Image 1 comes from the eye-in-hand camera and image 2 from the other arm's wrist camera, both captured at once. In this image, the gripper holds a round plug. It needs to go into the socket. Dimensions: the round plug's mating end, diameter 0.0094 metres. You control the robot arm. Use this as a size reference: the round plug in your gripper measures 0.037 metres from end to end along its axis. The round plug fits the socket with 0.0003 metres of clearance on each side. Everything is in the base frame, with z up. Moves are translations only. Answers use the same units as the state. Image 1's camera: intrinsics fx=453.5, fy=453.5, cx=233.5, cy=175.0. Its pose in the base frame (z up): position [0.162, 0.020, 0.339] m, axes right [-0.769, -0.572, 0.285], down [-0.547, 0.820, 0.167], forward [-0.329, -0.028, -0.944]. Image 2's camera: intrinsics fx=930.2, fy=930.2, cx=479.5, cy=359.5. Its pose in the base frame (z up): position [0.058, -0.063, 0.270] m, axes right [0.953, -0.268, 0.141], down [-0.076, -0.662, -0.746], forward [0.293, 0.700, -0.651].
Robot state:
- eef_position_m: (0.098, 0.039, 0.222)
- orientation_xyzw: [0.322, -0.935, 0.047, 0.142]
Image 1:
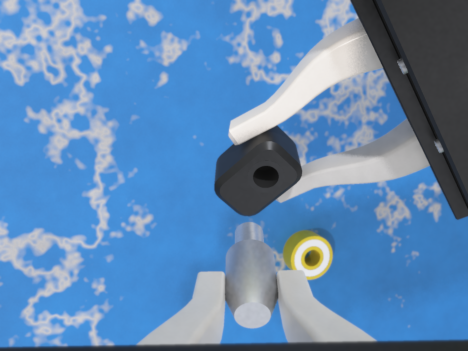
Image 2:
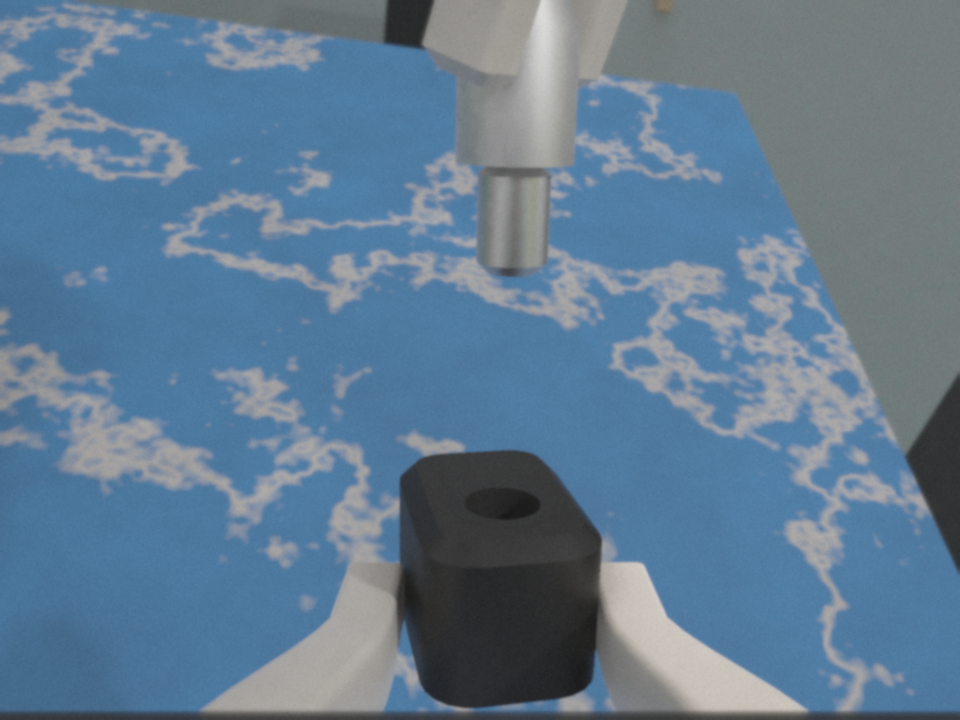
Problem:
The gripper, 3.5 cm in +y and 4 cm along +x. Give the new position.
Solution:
(0.138, 0.074, 0.222)
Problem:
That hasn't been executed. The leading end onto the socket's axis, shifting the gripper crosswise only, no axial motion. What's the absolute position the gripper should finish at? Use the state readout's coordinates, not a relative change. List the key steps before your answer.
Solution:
Now at (0.098, 0.039, 0.222)
Move by (-0.003, -0.007, 0.003)
x: 0.098 - 0.003 = 0.095
y: 0.039 - 0.007 = 0.032
z: 0.222 + 0.003 = 0.225
Answer: (0.095, 0.032, 0.225)
